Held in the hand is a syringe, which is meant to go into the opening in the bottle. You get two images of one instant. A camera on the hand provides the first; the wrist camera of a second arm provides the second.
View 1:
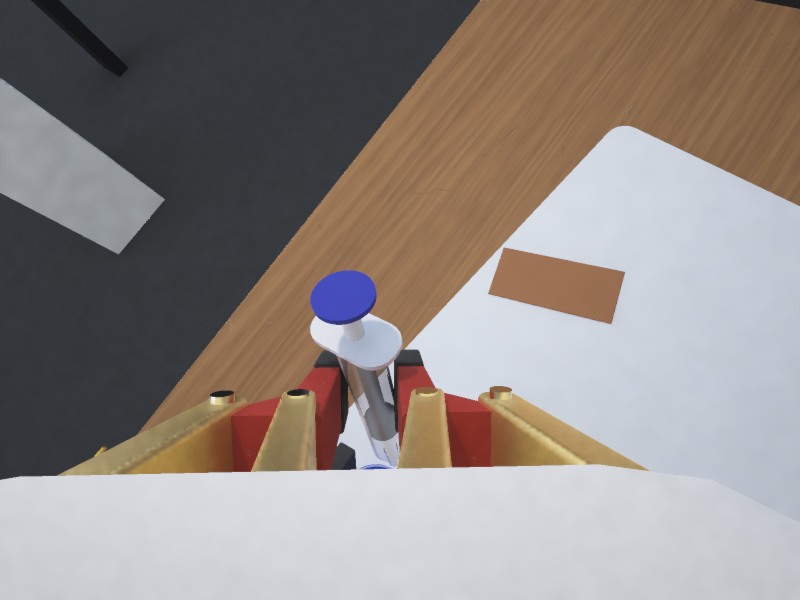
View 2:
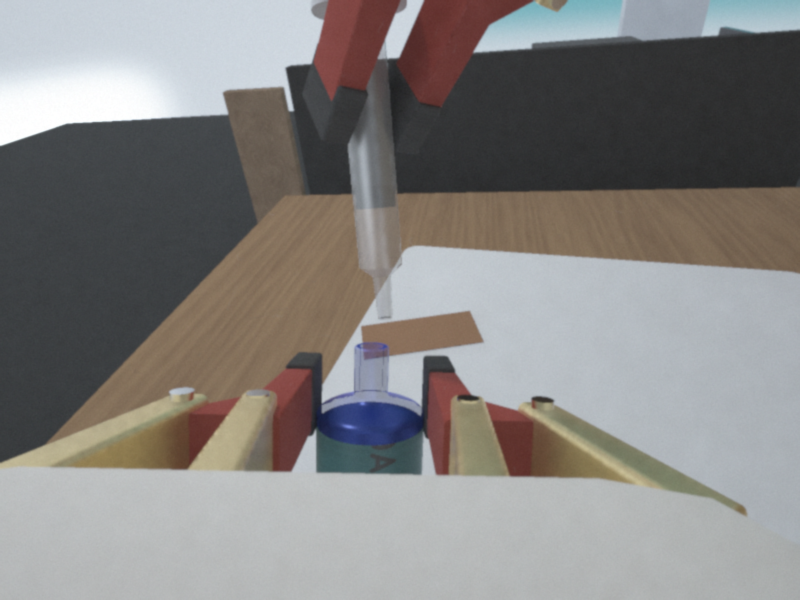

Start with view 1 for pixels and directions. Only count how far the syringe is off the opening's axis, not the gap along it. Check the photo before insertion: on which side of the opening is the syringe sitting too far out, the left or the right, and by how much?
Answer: The right, 8.3 mm

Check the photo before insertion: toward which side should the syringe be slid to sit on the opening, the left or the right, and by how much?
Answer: The left, 8.3 mm

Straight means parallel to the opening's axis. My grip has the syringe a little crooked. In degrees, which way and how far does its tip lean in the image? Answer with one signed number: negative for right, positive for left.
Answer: -7°

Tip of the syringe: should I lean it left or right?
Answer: Left.

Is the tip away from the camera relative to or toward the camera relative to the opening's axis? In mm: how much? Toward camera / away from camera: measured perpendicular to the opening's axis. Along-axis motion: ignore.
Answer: away, 6.3 mm

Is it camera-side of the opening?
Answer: No.

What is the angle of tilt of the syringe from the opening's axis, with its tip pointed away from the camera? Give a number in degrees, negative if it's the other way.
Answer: 0

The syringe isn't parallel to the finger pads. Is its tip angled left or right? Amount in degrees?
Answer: right, 7 degrees
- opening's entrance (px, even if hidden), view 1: (374, 484)
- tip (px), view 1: (394, 461)
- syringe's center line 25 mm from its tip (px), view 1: (386, 434)
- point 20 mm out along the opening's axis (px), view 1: (372, 464)
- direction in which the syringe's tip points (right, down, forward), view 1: [0.11, 0.64, 0.76]
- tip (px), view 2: (385, 318)
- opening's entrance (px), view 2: (371, 346)
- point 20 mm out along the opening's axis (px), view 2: (373, 275)
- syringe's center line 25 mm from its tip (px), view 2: (378, 234)
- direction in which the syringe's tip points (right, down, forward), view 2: [0.08, 0.97, 0.21]
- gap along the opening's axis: 6.2 mm
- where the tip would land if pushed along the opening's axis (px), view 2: (384, 338)
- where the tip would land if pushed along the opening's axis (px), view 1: (394, 467)

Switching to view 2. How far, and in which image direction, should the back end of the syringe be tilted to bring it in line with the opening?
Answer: 6° to the right

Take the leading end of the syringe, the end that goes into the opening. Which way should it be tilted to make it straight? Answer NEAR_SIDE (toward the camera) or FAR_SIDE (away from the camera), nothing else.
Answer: NEAR_SIDE

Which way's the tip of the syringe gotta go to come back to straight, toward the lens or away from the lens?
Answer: Toward
